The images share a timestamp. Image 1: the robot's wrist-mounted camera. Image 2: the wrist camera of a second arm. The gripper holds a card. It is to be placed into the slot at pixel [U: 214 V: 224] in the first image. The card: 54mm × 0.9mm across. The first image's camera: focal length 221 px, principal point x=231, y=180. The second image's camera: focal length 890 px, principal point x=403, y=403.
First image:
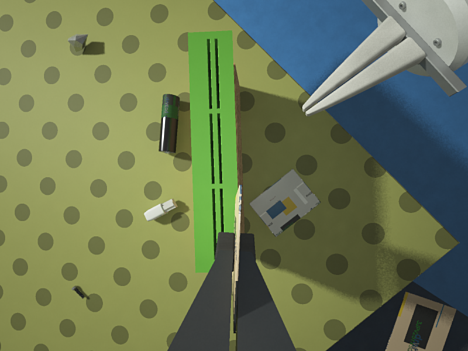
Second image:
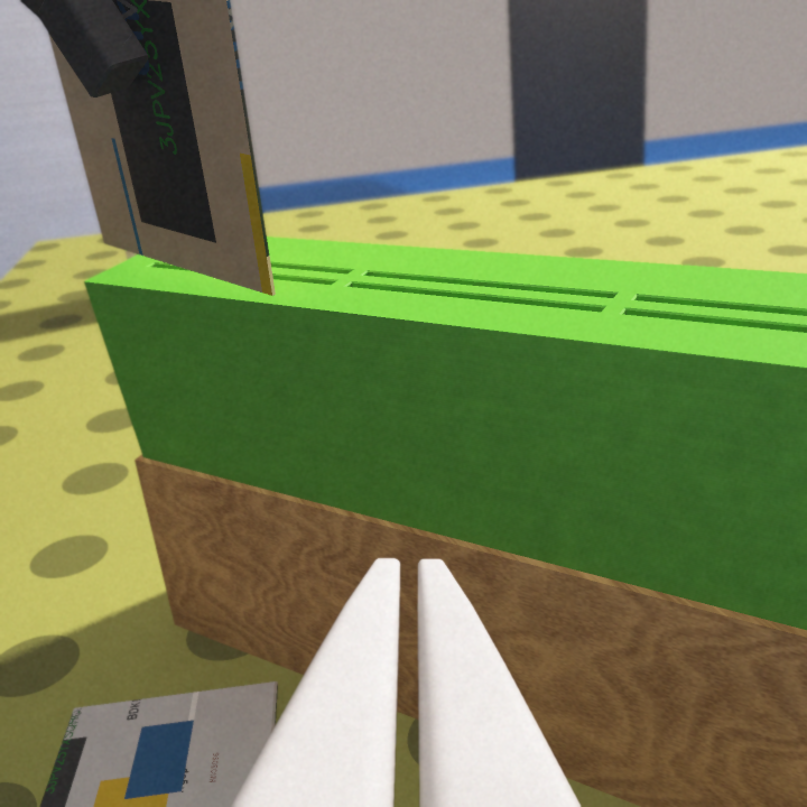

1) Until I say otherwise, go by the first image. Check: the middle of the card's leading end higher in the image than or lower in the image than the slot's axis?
Lower
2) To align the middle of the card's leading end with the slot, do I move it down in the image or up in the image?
Up
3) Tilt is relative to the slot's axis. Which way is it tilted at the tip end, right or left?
left
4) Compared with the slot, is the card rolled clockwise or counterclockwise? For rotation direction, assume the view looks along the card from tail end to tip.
Clockwise
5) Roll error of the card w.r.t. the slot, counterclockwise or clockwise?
Clockwise
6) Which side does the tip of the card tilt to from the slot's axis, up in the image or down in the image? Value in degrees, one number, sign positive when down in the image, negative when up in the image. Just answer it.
7
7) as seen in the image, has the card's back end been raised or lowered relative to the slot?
it's been raised.
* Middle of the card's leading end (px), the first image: x=234, y=232
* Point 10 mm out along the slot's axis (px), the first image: x=213, y=226
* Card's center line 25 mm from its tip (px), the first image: x=235, y=236
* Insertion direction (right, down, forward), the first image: [0.03, 0.01, 1.00]
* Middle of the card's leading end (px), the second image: x=184, y=268
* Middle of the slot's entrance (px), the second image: x=253, y=262
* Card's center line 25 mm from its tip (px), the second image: x=160, y=157
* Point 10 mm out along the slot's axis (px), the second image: x=243, y=221
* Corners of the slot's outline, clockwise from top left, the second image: x=165, y=256, x=172, y=253, x=352, y=269, x=346, y=273
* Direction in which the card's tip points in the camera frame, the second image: [0.06, 0.83, 0.56]
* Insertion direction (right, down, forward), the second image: [0.14, 0.86, 0.48]
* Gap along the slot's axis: 4.4 mm
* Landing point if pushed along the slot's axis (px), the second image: x=189, y=286
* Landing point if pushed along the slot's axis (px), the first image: x=234, y=231
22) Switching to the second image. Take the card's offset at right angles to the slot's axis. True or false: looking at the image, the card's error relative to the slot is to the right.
False
